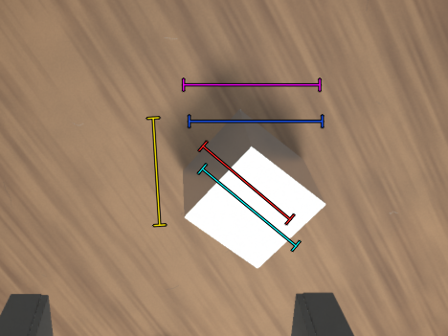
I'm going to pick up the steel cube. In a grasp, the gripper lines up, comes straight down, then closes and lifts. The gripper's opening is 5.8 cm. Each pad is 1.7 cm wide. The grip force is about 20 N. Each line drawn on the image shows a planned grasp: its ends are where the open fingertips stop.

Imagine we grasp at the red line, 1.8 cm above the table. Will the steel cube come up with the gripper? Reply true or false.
true
